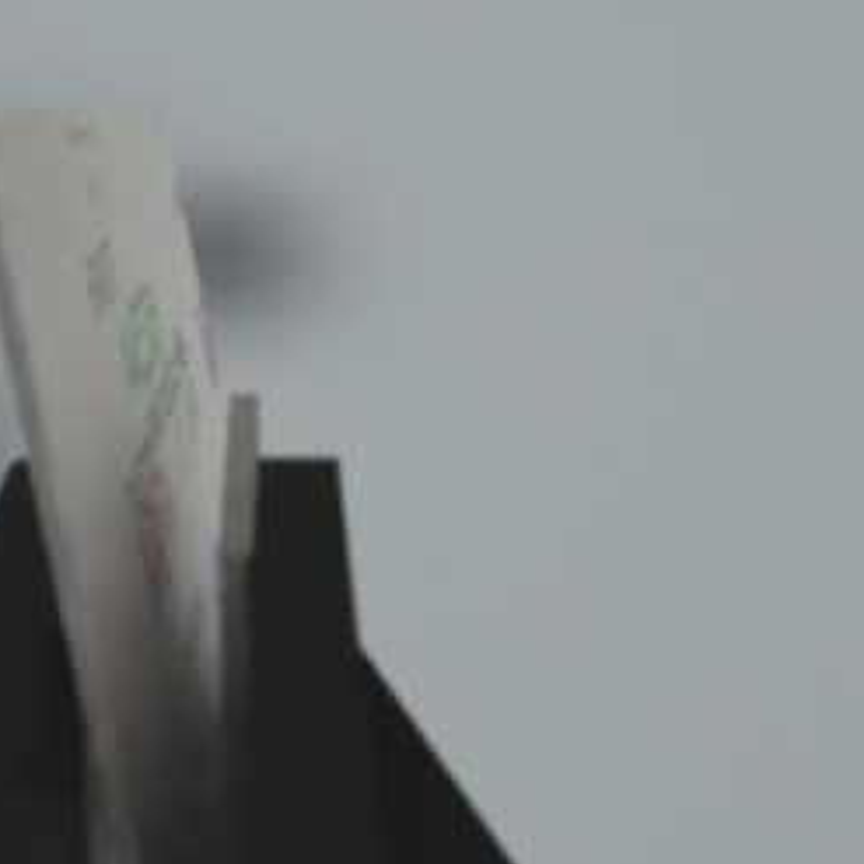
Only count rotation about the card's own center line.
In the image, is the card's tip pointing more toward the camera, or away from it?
Away
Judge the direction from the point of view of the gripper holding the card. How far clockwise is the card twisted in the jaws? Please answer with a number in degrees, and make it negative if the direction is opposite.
-12
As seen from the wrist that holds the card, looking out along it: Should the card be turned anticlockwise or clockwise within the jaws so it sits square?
Clockwise
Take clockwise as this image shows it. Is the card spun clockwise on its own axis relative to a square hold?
No
